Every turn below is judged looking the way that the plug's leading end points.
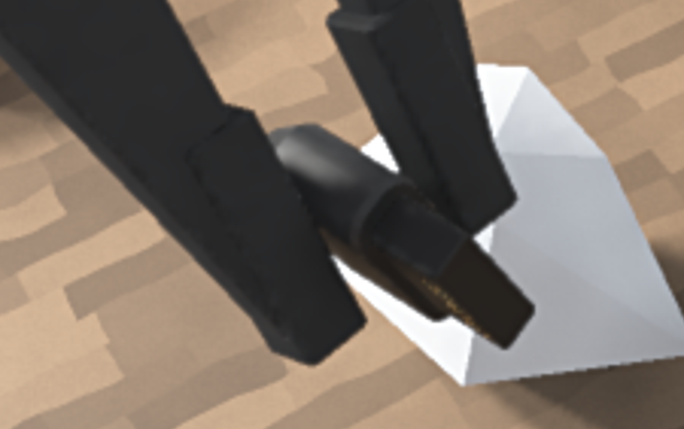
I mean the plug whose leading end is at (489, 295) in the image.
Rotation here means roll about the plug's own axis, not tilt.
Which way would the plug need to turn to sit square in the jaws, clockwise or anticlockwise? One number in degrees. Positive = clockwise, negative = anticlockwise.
-22
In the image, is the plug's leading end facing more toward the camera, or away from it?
toward
